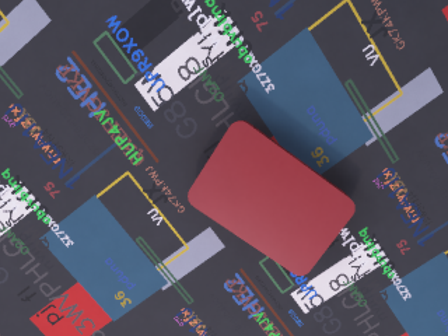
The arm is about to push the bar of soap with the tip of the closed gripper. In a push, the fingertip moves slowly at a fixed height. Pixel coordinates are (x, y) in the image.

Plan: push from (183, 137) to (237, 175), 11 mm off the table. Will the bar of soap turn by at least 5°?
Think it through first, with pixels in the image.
In the image, it goes mostly right.
The center of mass is at (271, 199).
The push's line passes through the center of mass.
Pushing right, through the center of mass, slides it with almost no turn.
Answer: No.
